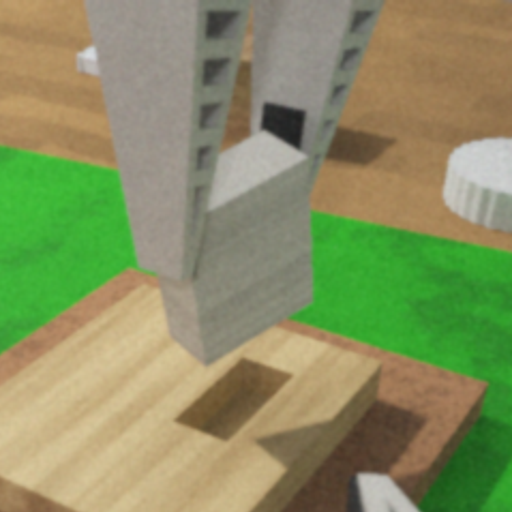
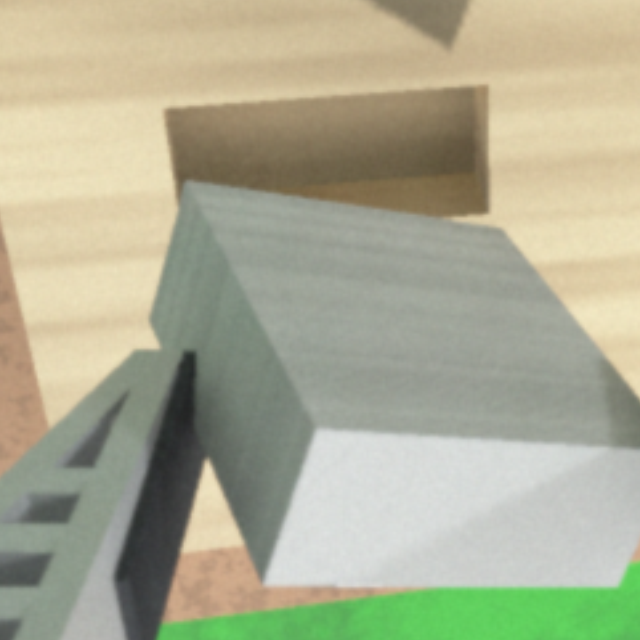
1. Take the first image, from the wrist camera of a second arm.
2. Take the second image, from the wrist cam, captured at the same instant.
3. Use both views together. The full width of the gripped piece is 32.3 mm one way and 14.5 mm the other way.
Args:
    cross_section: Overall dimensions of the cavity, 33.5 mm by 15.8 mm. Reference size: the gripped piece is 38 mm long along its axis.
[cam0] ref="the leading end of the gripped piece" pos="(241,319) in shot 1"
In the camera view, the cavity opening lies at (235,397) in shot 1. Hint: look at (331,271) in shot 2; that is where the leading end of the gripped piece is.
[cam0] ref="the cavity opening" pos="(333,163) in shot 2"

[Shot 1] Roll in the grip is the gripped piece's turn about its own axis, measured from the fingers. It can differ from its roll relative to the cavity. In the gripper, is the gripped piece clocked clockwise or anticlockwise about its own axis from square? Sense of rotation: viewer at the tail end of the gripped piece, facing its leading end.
Clockwise
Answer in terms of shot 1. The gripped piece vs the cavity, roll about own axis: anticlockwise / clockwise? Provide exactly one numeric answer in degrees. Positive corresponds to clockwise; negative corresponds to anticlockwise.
+21
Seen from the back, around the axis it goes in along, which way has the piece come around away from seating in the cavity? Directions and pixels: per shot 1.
Clockwise
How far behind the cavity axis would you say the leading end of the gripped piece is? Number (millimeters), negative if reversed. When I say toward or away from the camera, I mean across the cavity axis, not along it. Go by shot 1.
+2.0
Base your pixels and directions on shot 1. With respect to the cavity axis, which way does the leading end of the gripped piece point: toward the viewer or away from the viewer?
Away
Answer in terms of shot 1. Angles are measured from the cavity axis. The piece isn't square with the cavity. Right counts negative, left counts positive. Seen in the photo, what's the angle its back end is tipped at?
6°
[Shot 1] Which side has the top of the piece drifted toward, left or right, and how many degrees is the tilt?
Left, 6°
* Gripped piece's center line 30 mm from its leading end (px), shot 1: (229,210)
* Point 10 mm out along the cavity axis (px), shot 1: (236,363)
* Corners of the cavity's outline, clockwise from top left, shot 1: (172,420), (242,356), (294,374), (227,442)
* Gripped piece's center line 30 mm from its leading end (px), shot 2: (444,454)
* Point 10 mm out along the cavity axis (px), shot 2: (343,210)
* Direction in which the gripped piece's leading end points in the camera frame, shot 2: [-0.41, -0.57, 0.71]
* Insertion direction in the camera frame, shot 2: [-0.21, -0.61, 0.77]
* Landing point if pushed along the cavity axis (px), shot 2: (312,166)
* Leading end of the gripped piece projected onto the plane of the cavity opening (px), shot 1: (239,392)
